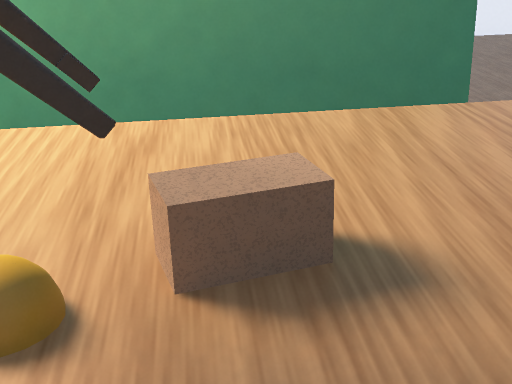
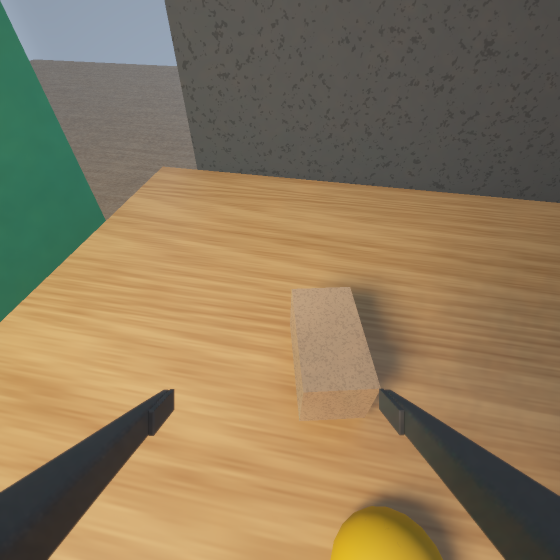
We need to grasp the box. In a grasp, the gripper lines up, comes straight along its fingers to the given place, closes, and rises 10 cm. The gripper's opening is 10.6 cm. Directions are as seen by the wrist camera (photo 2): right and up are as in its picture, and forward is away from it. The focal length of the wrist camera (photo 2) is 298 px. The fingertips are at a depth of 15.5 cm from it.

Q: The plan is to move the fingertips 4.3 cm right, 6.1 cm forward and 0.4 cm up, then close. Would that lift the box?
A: Yes.
